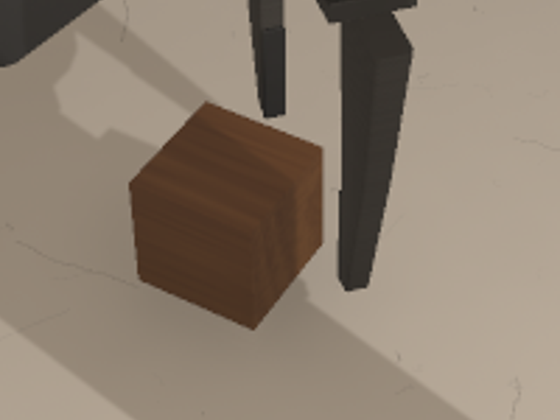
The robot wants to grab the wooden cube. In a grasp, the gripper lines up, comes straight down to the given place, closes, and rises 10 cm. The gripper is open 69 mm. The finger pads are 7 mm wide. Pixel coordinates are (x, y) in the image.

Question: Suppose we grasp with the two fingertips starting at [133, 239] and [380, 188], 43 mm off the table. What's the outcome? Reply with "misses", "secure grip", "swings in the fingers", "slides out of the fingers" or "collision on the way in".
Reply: misses
